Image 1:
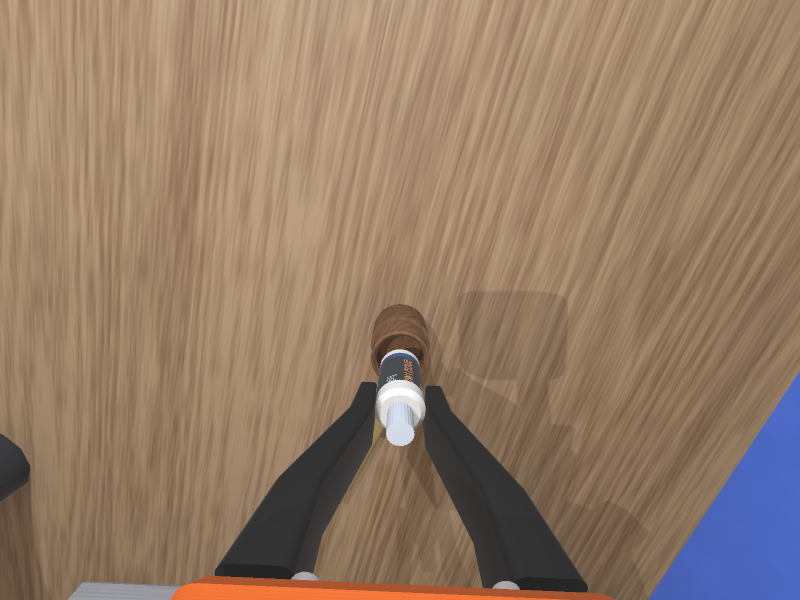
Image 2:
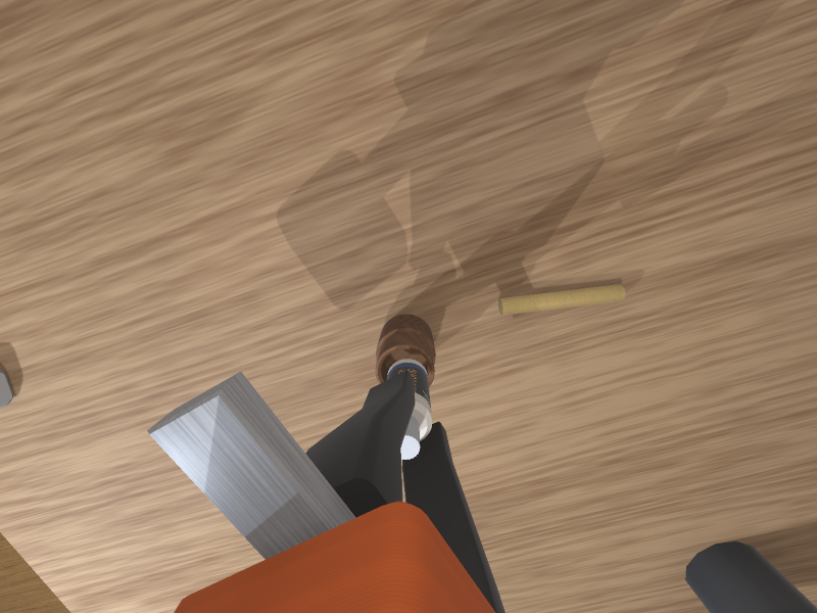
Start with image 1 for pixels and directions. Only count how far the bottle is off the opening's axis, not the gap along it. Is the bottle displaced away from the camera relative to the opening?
Yes
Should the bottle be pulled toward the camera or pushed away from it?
pulled
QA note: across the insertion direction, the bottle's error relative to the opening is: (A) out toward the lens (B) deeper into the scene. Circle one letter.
B
